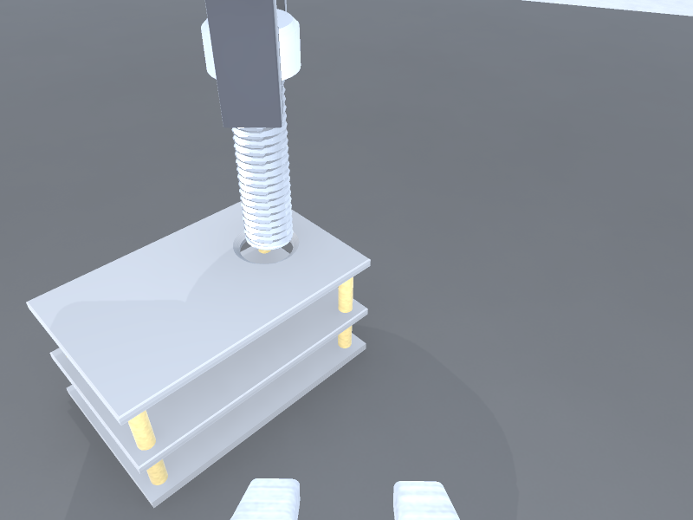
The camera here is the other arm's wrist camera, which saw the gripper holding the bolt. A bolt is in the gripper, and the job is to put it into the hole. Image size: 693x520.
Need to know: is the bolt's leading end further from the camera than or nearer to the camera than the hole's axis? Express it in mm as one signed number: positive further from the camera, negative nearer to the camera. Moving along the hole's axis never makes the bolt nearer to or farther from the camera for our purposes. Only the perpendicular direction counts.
1.7

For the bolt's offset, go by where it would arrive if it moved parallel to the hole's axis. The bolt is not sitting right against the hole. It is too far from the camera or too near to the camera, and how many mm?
Too far from the camera, by 1.7 mm.

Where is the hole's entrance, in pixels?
(266, 243)

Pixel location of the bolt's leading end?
(269, 236)

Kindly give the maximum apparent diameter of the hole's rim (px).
54 px

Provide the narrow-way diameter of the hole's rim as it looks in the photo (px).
33 px

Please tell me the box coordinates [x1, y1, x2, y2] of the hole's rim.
[239, 227, 292, 260]

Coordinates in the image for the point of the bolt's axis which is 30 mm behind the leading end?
(262, 155)

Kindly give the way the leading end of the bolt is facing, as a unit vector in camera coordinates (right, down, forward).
[-0.01, 0.77, 0.64]

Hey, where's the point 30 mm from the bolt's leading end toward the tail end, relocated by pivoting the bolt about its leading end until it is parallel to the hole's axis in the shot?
(262, 155)

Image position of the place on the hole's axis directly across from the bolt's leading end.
(265, 239)
